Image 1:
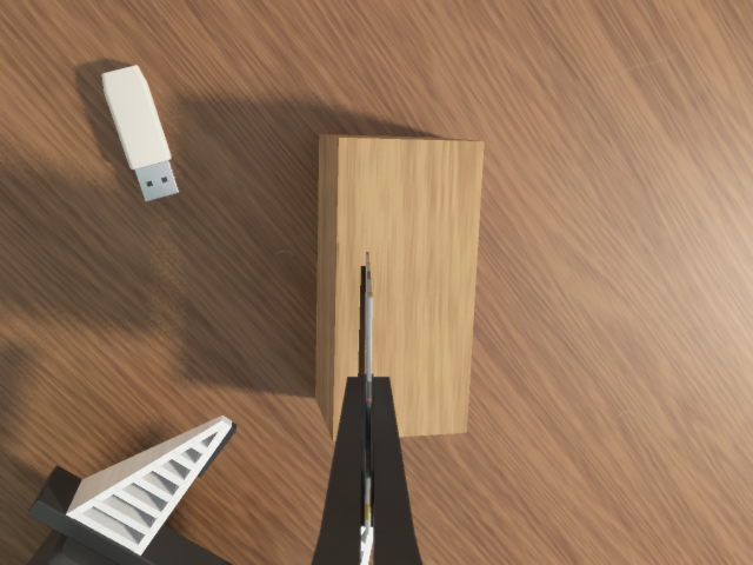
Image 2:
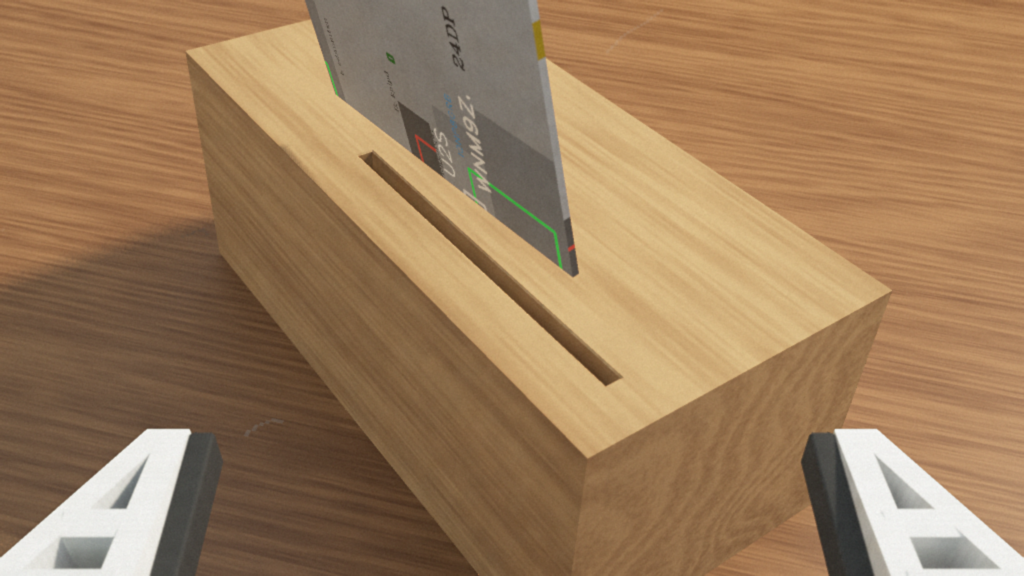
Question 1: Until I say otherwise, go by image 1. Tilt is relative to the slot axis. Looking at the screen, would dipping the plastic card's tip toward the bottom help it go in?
No
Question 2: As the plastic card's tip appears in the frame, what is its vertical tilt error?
Tip tilted down
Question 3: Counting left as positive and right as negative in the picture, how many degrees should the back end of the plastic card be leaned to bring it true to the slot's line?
-12°
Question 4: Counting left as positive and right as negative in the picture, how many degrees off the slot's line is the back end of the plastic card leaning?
12°
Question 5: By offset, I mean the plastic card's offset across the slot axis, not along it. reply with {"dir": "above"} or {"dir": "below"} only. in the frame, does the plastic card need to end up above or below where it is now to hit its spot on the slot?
{"dir": "below"}
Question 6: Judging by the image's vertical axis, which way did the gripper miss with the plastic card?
Up
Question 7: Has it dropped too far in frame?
No
